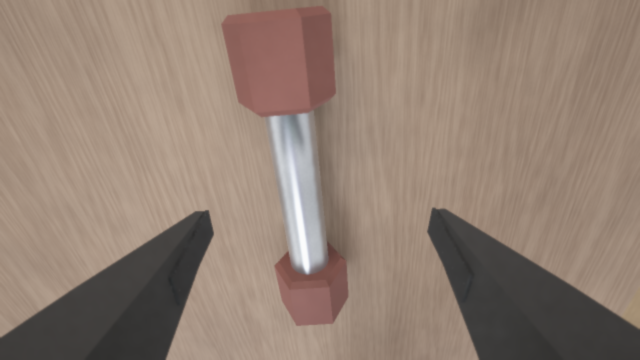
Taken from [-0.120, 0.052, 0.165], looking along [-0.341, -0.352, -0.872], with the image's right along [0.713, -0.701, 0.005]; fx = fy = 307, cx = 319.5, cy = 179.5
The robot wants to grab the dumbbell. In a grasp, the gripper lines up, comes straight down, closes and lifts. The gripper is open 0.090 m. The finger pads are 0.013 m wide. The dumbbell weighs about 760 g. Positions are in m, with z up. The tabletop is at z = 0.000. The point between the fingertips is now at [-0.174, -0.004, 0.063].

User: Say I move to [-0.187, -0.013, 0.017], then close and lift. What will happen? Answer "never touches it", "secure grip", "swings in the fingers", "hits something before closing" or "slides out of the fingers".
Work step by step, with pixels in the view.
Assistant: Open fingertips: [235, 195] and [393, 193]
Their height above the table: 0.017 m
Way in: clear.
The fingers overlap it by 0.015 m from their tips.
Width at the pads: 0.025 m
Once gripped, the pads press on it head-on.
Weight: about 760 g
Center of mass: [300, 193], 0.003 m horizontally from the middle of where it's gripped
The pads can hold that.
Answer: secure grip
